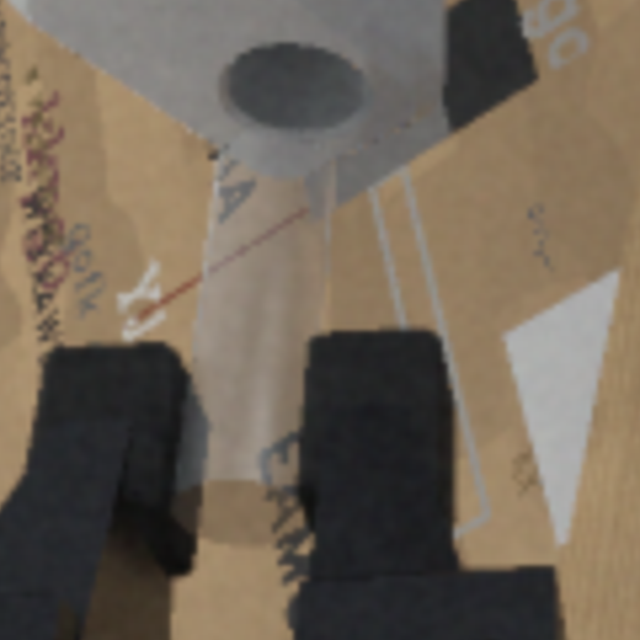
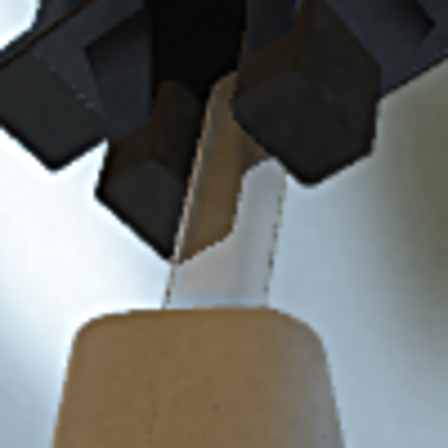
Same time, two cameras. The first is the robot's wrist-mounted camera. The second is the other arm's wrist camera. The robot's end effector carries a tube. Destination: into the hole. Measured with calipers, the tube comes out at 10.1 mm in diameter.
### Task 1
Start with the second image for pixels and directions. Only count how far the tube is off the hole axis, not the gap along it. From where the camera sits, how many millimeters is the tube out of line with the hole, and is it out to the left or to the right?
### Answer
2 mm, to the left
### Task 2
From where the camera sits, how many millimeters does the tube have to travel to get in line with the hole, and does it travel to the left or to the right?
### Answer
2 mm, to the right
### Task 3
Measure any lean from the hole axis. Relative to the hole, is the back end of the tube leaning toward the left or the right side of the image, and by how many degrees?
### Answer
Toward the right side, 3 degrees
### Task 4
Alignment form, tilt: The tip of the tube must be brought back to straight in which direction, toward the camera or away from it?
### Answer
The tip must be brought back 3° away from the camera.
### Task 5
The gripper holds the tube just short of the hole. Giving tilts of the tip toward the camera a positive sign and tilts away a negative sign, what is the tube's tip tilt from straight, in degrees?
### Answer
+3°
